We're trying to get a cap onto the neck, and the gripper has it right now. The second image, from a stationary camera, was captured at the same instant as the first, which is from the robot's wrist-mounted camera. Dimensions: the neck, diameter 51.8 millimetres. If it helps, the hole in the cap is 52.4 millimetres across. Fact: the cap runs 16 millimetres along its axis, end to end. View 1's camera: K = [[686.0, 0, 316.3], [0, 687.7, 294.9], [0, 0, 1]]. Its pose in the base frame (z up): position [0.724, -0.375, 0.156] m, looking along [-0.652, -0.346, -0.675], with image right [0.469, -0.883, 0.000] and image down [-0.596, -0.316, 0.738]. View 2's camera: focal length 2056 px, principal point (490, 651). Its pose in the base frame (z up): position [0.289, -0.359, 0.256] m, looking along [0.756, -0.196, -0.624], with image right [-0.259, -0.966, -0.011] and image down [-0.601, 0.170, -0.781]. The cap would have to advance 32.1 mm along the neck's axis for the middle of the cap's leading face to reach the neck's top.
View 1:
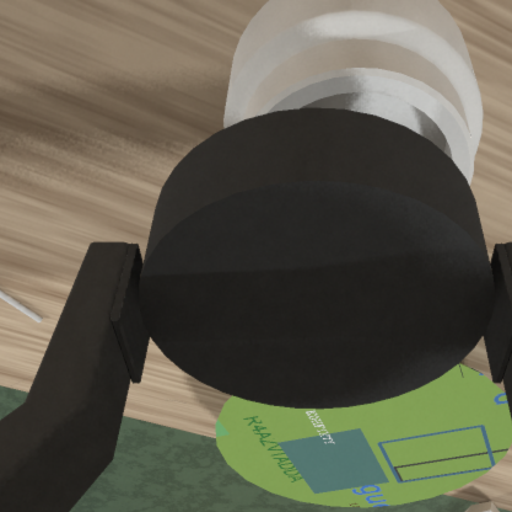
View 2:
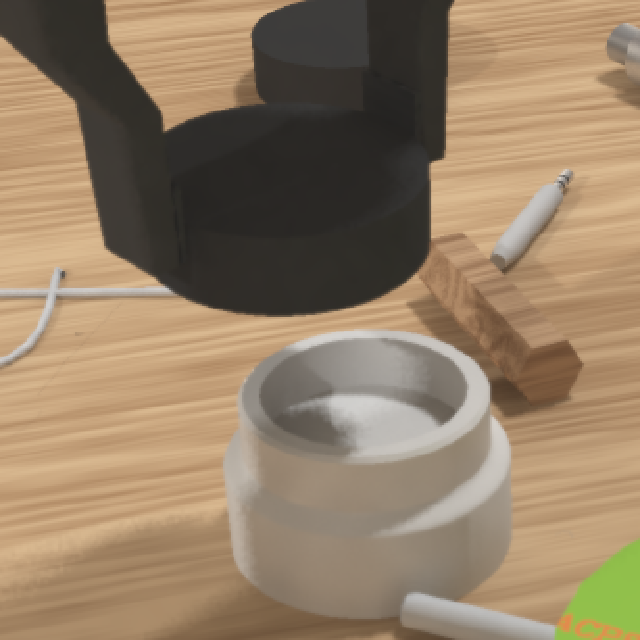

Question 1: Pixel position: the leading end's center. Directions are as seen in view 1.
(316, 243)
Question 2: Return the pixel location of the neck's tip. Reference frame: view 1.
(355, 179)
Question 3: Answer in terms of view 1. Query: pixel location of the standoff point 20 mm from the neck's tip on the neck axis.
(359, 241)
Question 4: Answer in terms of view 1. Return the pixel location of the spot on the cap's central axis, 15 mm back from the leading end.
(316, 310)
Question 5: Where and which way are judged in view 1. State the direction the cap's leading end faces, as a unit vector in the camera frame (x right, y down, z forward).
[0.00, -0.76, 0.65]
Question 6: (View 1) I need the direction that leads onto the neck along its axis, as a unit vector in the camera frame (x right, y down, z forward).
[0.00, -0.74, 0.67]
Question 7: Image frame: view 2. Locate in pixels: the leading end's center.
(286, 243)
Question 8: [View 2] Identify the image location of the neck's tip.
(363, 390)
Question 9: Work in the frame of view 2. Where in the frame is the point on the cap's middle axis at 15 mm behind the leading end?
(283, 173)
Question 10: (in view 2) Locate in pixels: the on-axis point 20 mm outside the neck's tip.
(359, 303)
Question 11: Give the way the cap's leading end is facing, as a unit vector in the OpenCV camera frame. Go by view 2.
[-0.02, 0.77, 0.64]
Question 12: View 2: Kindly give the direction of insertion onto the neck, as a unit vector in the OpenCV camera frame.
[0.01, 0.78, 0.62]
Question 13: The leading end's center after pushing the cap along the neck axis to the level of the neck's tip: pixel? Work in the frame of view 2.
(298, 385)
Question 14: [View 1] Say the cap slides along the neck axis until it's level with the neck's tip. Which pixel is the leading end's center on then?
(316, 137)
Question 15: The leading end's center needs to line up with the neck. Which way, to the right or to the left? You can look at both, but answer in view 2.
Right
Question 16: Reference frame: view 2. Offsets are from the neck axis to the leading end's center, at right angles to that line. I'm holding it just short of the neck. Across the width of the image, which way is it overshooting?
To the left.
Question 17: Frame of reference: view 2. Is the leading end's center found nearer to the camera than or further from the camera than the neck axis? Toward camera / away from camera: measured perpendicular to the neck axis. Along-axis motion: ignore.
Further
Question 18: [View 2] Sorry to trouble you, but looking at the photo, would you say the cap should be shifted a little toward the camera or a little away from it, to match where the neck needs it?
toward
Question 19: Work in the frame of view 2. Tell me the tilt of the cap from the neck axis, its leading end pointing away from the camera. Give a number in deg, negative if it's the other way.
1
